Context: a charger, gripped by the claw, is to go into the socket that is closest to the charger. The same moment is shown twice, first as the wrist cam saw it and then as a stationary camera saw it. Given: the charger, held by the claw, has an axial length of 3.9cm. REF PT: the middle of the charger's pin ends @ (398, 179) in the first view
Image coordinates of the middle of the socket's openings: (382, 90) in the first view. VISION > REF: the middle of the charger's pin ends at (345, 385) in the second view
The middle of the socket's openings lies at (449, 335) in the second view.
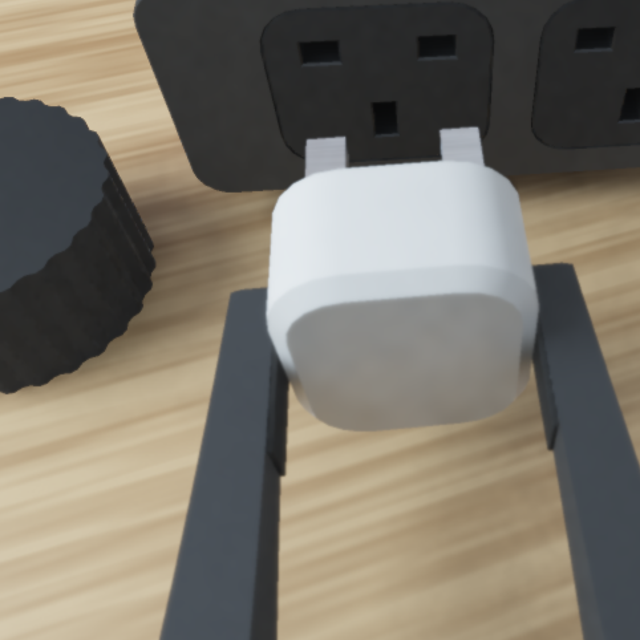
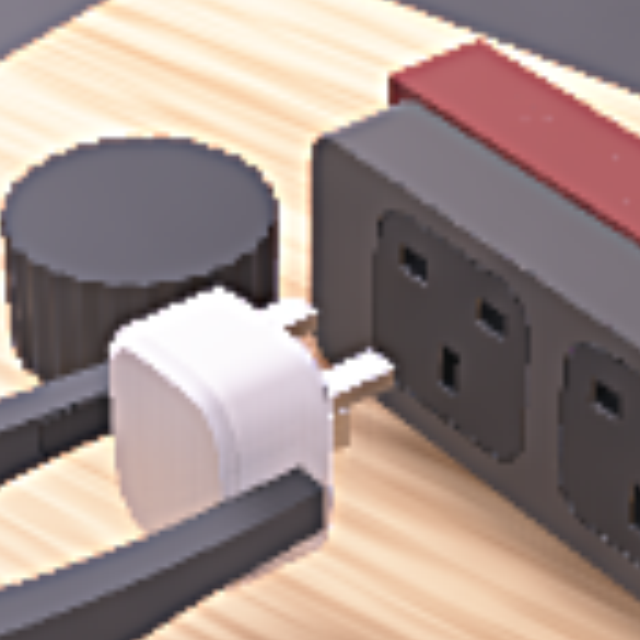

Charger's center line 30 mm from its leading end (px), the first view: (407, 320)
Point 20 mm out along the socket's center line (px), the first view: (386, 163)
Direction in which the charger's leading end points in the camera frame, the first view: [-0.10, -0.82, 0.57]
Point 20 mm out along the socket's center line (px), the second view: (362, 375)
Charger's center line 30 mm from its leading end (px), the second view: (208, 447)
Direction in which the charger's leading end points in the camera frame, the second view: [0.81, -0.41, 0.42]
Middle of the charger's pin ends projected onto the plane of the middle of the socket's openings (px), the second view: (456, 335)
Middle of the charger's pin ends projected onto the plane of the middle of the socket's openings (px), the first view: (391, 85)
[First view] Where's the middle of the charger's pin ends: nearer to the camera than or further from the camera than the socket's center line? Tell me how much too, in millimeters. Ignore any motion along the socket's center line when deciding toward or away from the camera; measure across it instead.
Nearer, 1 mm
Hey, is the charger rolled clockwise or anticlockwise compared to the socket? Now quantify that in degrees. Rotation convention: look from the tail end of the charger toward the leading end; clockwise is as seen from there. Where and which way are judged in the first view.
Anticlockwise, 1°
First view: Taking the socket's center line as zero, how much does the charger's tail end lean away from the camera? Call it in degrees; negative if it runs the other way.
0
